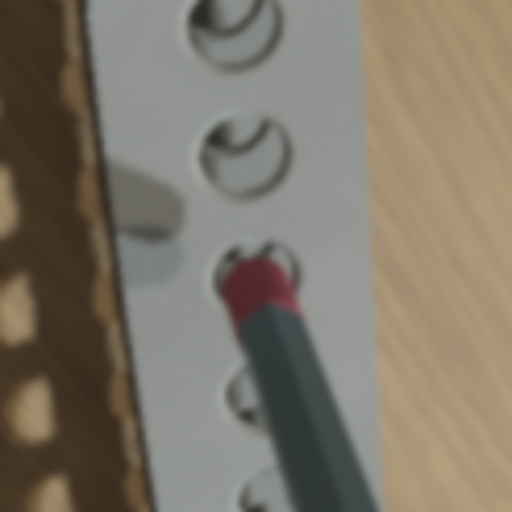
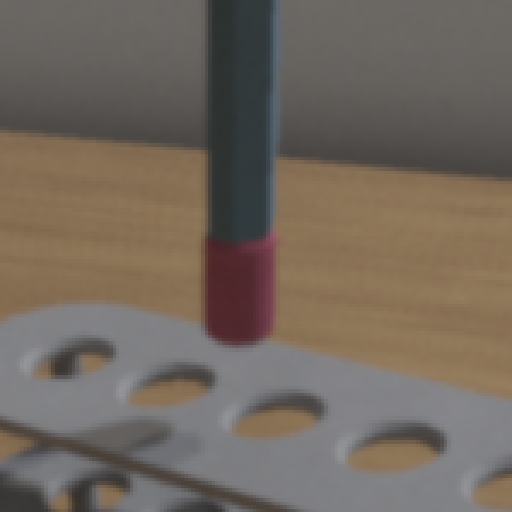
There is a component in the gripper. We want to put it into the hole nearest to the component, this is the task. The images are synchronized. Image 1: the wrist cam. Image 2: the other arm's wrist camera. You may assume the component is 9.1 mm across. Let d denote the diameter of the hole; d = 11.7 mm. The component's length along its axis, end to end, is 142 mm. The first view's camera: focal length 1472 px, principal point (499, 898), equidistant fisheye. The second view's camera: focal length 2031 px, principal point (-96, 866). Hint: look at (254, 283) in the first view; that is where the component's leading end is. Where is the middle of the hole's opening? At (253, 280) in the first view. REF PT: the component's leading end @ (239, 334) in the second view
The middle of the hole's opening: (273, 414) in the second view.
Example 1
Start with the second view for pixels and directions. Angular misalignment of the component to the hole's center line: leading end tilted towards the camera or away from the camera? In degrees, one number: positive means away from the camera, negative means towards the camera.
2.1
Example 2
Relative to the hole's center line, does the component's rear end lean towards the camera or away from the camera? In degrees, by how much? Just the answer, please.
towards, 2.1°
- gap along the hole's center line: 11 mm
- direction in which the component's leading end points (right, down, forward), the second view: [0.10, 0.76, 0.64]
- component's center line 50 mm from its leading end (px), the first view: (328, 492)
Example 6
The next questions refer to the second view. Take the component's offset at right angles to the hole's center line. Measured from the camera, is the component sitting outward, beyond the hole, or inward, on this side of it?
Outward
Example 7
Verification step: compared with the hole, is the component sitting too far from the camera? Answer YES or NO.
YES
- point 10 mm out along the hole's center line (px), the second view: (268, 342)
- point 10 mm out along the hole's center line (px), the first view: (262, 307)
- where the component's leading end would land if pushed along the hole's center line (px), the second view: (245, 410)
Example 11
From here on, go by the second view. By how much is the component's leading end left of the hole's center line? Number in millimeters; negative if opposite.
4
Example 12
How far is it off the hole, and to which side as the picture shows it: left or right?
4 mm to the left
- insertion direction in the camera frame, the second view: [0.18, 0.78, 0.60]
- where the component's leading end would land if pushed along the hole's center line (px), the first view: (245, 255)
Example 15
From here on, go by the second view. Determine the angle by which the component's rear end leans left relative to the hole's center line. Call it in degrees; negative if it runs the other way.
-4.9
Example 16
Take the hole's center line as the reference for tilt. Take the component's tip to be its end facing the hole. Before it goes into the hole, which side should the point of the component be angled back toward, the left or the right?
It should be angled back toward the right.
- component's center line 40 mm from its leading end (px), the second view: (243, 15)
